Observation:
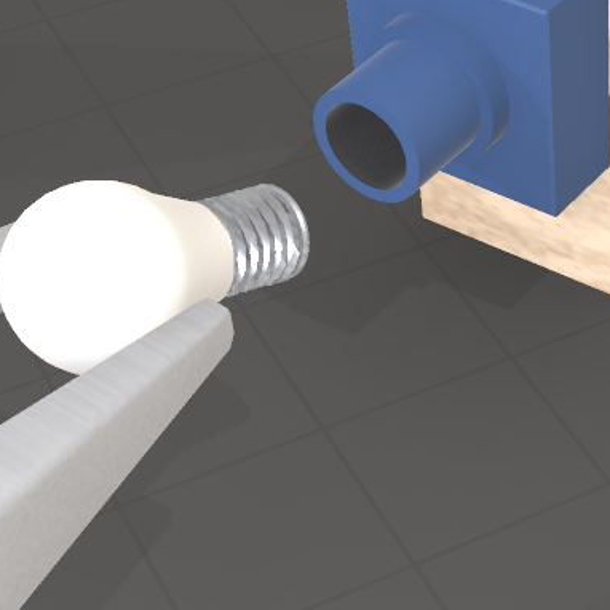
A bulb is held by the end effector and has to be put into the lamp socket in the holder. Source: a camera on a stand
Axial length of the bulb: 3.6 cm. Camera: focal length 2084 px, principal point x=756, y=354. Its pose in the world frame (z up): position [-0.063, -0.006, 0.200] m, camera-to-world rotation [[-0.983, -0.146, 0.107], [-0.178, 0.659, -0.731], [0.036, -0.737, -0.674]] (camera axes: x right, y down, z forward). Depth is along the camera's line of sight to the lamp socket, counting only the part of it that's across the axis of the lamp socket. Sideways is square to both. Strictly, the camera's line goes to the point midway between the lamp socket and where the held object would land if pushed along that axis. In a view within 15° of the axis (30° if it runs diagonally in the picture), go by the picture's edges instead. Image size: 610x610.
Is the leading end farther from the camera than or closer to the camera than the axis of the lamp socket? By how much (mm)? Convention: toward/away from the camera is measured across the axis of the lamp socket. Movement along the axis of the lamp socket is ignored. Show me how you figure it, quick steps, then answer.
Leading end at x=277, y=231, lamp socket at x=365, y=146
Gap along the axis ≈ 18.9 mm
Pushed straight in, it lands at x=374, y=150
Its miss has a component of 4.1 px closer to the camera
Scale that way ≈ 4.83 px/mm
Offset = 4.1 / 4.83 = 0.8 mm
Answer: 0.8 mm closer

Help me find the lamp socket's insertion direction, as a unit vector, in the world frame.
[-0.33, -0.94, 0.00]

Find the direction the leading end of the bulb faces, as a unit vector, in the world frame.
[-0.45, -0.83, -0.32]

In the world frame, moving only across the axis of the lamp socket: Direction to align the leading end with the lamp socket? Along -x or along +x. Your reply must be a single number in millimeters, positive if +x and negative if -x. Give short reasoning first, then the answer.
Move down in the image ≈ -1.1 mm, along [-0.71, 0.25, -0.66]
Move farther from the camera ≈ 0.9 mm, along [0.63, -0.22, -0.75]
x: -1.1 × -0.71 + 0.9 × 0.63 = 1.3 mm
Answer: 1.3

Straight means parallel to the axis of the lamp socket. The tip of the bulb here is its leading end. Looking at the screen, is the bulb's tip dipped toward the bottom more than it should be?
Yes

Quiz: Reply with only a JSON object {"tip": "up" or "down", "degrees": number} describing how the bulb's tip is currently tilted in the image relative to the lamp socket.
{"tip": "down", "degrees": 19}

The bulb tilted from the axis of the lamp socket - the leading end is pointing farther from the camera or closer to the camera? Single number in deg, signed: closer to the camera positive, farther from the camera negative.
-9

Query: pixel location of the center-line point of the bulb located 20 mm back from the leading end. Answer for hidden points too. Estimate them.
x=142, y=267

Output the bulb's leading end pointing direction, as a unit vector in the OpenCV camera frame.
[0.58, -0.25, 0.78]

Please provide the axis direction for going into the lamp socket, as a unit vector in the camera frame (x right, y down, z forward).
[0.49, -0.57, 0.65]

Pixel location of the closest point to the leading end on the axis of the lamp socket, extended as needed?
x=268, y=227

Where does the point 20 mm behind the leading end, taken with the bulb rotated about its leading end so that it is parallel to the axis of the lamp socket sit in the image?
x=163, y=325
